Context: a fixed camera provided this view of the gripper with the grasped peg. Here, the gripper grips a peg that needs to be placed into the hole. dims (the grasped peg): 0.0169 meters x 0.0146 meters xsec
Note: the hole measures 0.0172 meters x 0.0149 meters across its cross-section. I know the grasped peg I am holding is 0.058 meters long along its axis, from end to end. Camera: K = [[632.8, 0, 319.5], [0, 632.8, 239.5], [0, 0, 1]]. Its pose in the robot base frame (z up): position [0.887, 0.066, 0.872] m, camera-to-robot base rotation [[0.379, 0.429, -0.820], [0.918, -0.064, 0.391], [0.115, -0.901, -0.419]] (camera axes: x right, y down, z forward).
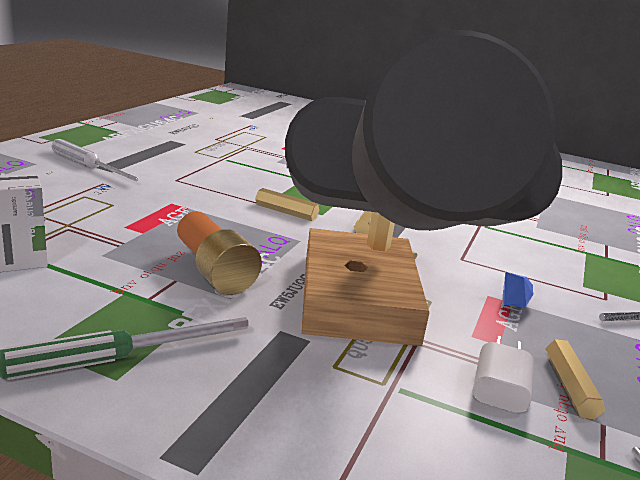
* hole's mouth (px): [356, 266]
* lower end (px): [378, 246]
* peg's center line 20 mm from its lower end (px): [382, 220]
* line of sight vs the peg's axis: 66°
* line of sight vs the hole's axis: 63°
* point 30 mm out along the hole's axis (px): [362, 226]
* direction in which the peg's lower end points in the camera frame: [-0.12, 0.90, 0.41]
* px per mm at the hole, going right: 1.4
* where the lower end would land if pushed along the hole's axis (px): [375, 260]
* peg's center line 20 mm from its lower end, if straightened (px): [382, 220]
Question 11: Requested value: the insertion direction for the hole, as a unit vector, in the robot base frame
[0.00, 0.00, -1.00]
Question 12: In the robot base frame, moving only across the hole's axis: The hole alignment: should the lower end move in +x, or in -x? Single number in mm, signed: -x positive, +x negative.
-5.1
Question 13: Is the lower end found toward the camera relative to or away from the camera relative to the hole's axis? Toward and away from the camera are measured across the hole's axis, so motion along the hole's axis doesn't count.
away
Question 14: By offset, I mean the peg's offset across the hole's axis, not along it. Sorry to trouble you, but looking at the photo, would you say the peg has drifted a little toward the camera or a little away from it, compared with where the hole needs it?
away
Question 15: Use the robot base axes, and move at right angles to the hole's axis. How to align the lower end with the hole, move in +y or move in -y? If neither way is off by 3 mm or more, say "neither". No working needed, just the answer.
-y
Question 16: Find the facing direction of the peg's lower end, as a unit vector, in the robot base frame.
[0.00, -0.01, -1.00]
